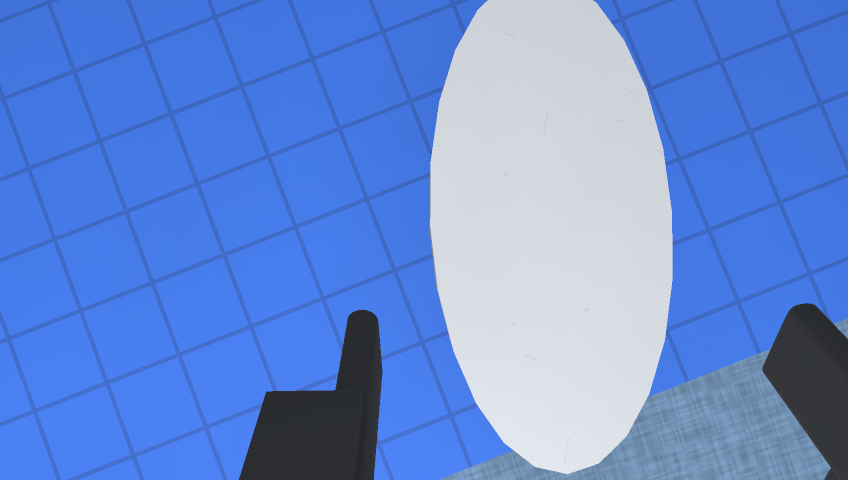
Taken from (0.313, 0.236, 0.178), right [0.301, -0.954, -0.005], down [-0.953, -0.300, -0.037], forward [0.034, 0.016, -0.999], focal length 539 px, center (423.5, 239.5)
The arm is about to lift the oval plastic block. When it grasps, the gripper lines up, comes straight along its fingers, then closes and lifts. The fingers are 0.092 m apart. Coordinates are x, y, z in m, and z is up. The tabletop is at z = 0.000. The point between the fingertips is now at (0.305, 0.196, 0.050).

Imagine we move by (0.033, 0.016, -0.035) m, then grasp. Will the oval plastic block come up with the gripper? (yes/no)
yes

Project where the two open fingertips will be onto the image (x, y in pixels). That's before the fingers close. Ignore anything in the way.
(373, 204) and (676, 199)
